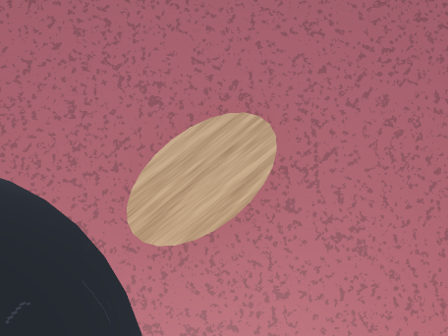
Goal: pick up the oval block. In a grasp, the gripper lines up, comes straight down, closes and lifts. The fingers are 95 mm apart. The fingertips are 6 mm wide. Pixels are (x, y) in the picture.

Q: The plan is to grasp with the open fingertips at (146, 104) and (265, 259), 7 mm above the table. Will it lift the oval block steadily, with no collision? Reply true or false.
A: true
